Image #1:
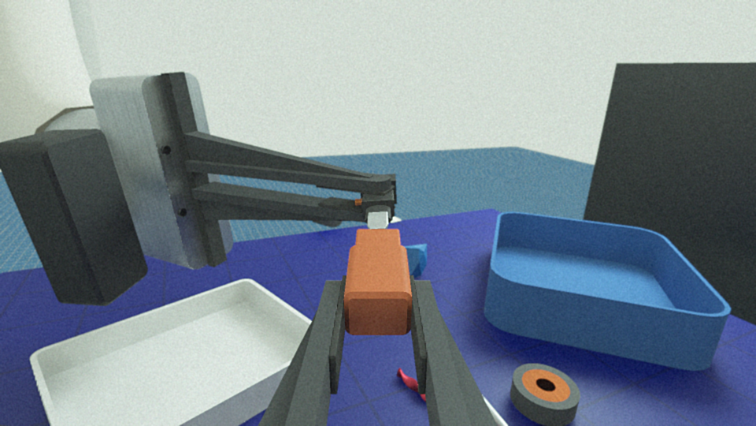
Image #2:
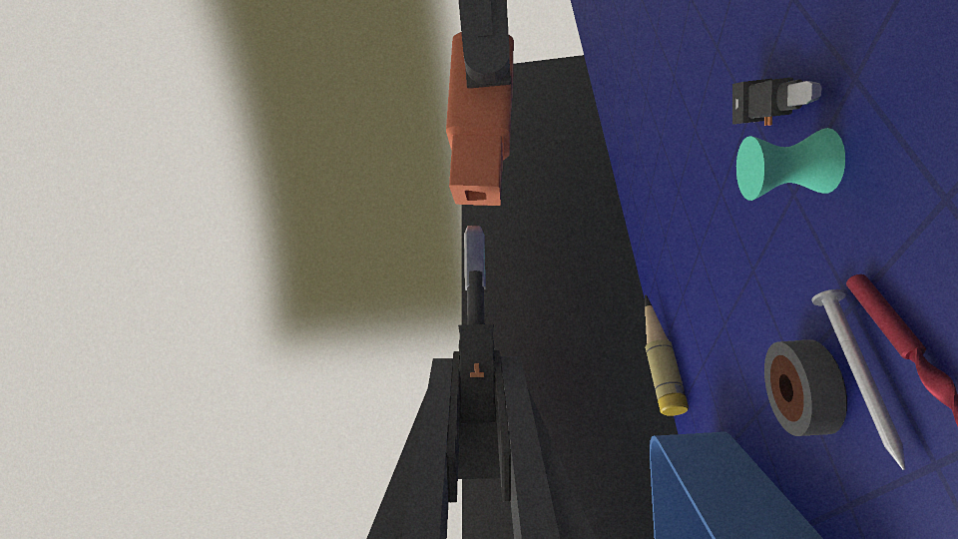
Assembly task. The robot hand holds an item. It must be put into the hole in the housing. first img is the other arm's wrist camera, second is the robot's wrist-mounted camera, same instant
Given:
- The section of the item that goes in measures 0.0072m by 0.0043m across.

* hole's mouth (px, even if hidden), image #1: (378,243)
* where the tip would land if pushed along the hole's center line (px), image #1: (377,243)
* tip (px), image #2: (474,228)
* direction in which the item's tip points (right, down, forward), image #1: [-0.01, 0.37, -0.93]
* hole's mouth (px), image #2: (476,195)
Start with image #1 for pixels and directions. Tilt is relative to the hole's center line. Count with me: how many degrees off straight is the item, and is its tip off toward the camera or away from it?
4 degrees, toward the camera.
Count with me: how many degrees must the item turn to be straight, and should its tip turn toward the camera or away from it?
4 degrees, away from the camera.
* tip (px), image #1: (377,232)
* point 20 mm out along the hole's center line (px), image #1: (378,215)
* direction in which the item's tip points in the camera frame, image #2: [-0.02, -0.98, 0.17]
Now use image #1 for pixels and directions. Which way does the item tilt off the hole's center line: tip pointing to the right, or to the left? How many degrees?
0°
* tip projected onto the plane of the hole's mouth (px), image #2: (476,195)
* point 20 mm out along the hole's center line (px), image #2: (470,285)
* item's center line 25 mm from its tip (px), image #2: (476,344)
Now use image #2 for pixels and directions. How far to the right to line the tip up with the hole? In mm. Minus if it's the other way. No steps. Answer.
0.0
